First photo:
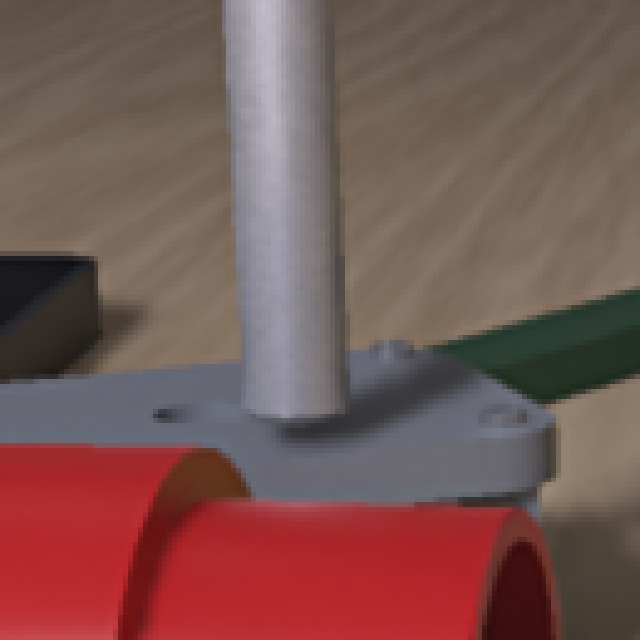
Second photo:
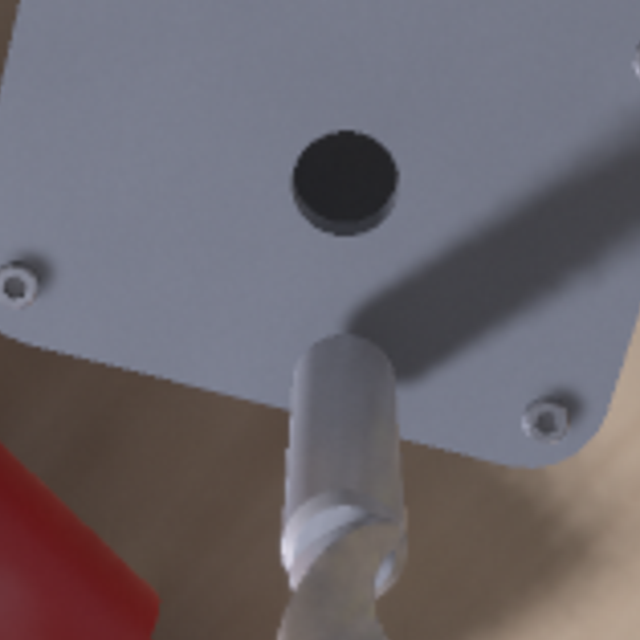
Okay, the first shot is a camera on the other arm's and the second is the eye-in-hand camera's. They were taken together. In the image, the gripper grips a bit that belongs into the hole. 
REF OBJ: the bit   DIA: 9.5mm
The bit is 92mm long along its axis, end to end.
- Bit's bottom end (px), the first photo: (297, 416)
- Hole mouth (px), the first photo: (205, 413)
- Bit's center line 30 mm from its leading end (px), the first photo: (281, 79)
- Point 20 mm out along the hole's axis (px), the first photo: (193, 203)
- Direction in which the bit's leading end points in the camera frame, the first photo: [0.04, 0.96, 0.28]
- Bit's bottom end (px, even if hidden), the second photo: (344, 380)
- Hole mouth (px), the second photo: (345, 184)
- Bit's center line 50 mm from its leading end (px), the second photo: (344, 601)
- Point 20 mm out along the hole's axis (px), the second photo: (345, 239)
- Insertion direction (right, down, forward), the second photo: [0.02, -0.28, 0.96]
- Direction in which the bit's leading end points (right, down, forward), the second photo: [0.02, -0.28, 0.96]
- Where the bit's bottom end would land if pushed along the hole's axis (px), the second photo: (344, 371)
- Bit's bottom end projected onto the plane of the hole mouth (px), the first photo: (298, 445)
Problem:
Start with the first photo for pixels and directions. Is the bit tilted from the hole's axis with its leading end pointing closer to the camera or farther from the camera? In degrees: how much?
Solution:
0°
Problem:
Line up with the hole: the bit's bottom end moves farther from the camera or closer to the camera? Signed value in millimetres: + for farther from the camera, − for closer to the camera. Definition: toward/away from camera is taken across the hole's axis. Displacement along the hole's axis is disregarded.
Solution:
16.0
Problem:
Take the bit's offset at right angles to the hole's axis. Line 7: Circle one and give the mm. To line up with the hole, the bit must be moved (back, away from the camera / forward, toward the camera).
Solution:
Back, away from the camera, 16.0 mm
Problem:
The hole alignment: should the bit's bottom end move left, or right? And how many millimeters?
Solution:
Left, 8.5 mm
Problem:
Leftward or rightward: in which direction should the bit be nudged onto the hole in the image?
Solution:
Leftward
